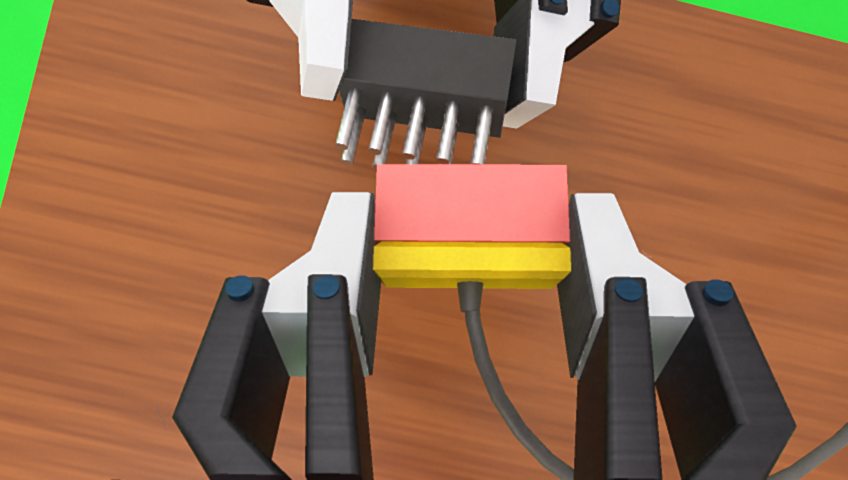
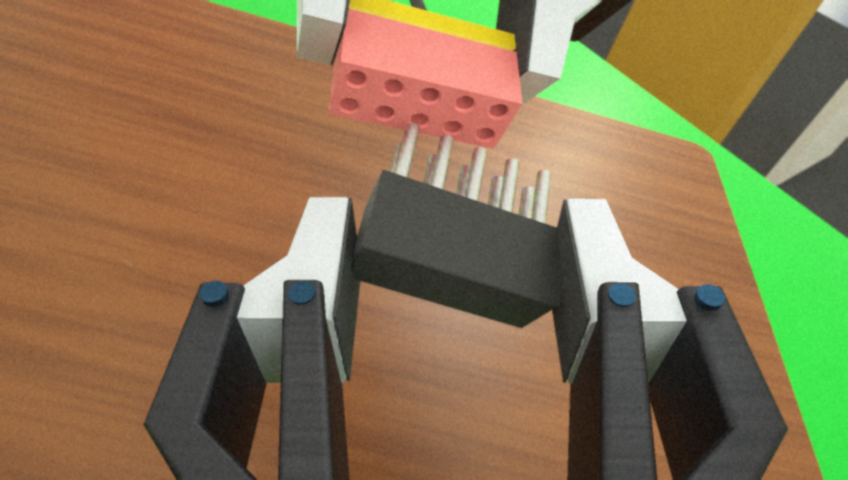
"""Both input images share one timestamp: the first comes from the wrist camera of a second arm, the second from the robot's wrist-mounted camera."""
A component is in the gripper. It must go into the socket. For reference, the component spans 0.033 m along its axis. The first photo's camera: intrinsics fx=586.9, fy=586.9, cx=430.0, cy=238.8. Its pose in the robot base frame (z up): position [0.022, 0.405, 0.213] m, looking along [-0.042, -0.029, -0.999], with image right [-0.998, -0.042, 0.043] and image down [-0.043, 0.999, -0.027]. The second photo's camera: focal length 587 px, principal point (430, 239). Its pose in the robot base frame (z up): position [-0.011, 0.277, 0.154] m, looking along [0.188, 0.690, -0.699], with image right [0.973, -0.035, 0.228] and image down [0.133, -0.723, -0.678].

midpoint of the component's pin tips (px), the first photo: (409, 164)
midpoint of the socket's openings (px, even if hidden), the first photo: (469, 177)
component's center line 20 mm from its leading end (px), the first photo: (424, 94)
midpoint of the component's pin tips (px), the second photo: (473, 160)
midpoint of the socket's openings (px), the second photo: (424, 109)
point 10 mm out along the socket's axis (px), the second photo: (424, 143)
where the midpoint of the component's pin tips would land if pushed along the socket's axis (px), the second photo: (472, 141)
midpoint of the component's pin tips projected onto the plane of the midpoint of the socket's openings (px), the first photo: (409, 187)
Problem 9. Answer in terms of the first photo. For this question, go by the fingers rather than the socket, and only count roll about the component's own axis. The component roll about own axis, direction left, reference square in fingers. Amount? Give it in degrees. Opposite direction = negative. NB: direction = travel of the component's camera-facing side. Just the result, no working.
18
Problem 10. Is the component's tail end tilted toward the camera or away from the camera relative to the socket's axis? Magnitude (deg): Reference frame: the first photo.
7° away
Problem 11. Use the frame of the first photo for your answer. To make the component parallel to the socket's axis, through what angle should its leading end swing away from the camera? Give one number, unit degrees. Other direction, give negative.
7
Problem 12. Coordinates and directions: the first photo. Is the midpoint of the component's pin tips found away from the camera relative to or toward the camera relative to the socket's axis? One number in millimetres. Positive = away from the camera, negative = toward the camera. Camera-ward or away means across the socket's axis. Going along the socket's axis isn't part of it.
7.1
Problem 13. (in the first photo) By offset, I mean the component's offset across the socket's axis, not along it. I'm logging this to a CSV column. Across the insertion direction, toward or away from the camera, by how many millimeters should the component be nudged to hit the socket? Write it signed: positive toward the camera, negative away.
7.1
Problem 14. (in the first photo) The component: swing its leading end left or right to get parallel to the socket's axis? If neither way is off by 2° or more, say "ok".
right
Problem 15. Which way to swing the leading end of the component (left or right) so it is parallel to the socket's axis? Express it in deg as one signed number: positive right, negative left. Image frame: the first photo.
9
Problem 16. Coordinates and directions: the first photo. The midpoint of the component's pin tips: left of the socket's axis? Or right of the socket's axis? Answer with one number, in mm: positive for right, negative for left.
-13.9
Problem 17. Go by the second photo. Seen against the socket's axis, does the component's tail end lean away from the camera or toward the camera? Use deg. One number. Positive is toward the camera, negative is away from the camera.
-3
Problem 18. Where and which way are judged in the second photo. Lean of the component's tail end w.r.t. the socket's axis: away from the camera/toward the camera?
away
